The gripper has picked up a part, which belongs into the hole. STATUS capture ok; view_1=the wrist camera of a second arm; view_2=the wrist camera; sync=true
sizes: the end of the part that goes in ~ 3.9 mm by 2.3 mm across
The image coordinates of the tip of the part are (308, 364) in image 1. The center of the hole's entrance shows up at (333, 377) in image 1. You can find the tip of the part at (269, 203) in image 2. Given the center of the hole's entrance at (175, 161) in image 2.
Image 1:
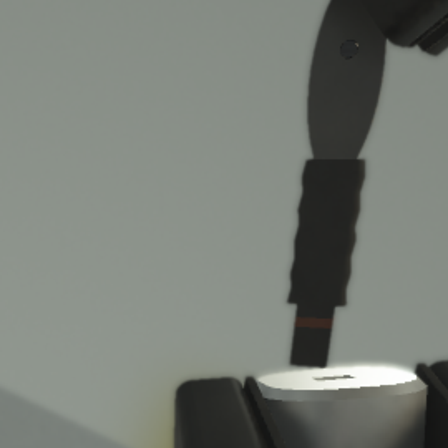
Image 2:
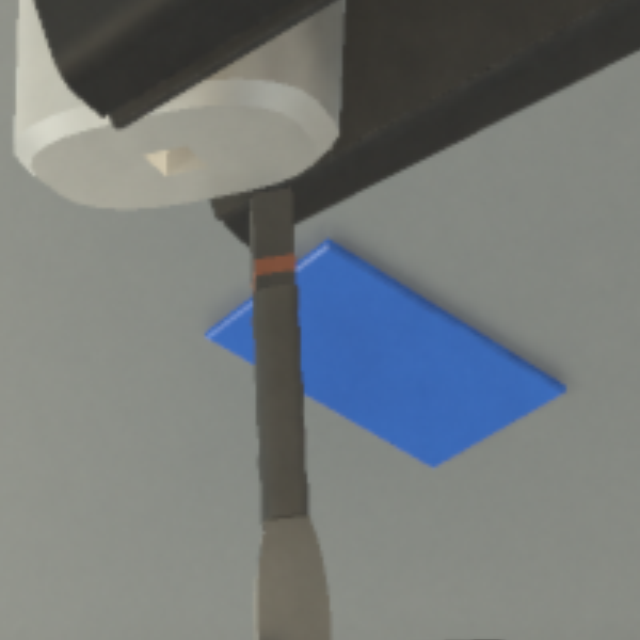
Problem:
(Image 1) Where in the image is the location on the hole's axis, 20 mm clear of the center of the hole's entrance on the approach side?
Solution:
(337, 193)
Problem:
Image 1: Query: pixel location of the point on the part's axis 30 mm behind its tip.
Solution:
(349, 57)
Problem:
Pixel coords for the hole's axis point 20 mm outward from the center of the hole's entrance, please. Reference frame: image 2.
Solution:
(162, 482)
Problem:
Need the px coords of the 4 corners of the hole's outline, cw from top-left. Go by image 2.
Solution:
(142, 155), (186, 146), (208, 166), (166, 175)
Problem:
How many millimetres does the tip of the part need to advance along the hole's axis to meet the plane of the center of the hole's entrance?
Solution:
2 mm
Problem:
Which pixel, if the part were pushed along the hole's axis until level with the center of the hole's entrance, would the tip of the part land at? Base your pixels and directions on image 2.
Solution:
(271, 165)
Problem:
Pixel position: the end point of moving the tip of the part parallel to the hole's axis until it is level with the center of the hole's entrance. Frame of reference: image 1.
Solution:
(307, 386)
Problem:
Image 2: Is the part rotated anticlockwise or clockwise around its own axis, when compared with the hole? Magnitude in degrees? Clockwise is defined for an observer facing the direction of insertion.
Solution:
Clockwise, 20°
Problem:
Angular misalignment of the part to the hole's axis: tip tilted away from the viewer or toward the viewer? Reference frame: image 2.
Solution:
Away
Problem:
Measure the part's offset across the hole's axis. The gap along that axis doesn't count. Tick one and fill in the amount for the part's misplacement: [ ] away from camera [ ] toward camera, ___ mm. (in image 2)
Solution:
Away from camera, 2 mm
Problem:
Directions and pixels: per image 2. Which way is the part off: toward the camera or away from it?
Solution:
Away from the camera, 2 mm.
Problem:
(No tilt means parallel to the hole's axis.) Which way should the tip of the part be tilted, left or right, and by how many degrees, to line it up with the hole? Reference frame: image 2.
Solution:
Right, 5 degrees
